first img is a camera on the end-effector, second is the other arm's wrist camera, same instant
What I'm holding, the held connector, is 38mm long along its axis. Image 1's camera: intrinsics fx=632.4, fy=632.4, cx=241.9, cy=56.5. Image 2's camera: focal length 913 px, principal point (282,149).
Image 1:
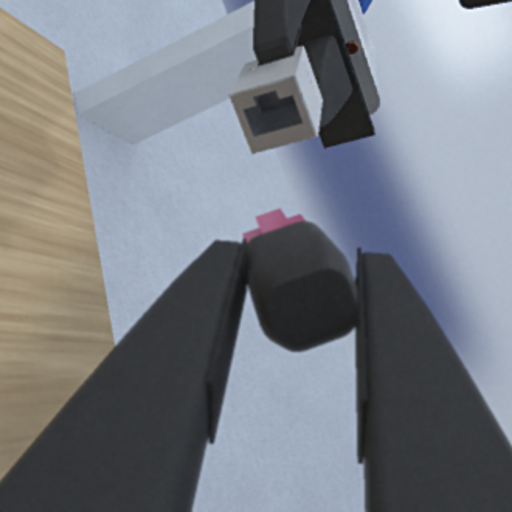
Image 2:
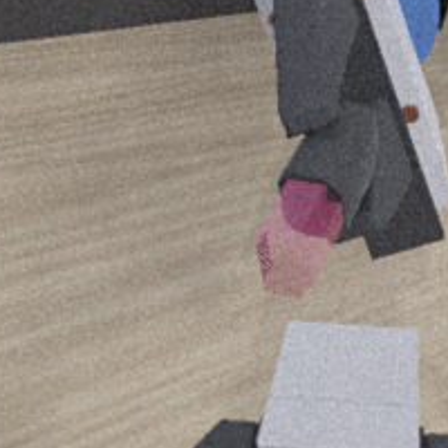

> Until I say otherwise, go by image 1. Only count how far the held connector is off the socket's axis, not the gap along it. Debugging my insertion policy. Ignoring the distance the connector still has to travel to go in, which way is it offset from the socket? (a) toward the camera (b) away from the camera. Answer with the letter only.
b
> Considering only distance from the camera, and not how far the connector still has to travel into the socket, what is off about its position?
It is too far from the camera
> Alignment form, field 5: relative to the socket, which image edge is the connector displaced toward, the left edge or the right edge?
Right edge
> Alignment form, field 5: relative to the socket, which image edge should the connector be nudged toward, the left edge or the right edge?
Left edge
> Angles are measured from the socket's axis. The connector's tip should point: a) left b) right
b
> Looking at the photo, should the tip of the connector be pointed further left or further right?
It should be pointed further right.
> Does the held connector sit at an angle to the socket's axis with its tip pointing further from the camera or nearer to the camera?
further
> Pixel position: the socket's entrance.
(272,116)
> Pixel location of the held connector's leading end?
(276,240)
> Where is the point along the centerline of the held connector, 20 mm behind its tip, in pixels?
(292,270)
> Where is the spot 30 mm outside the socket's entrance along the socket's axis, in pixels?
(253,179)
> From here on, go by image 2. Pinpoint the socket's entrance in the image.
(351,381)
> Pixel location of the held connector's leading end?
(278,270)
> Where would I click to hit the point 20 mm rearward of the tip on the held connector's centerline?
(321,188)
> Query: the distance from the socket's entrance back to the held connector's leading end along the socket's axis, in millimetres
30
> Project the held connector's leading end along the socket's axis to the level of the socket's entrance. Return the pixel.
(245,375)
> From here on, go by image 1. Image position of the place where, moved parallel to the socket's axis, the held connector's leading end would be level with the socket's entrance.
(291,167)
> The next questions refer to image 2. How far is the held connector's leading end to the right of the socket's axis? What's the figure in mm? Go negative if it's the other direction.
-13
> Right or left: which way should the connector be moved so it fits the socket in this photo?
right
